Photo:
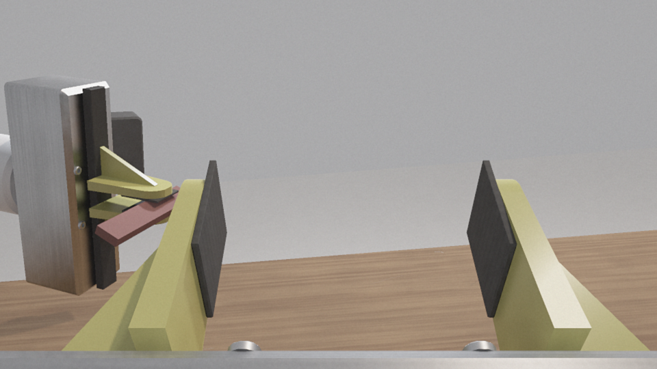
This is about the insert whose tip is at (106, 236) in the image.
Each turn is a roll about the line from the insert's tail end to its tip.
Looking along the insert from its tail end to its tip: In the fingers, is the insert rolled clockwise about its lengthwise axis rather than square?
No
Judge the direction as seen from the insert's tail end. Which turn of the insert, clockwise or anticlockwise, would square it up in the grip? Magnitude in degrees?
Clockwise, 22 degrees
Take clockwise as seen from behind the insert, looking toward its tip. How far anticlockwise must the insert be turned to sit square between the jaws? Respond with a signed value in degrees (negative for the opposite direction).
-22
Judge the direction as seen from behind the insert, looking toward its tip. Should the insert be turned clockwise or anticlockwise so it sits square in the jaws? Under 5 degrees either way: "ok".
Clockwise
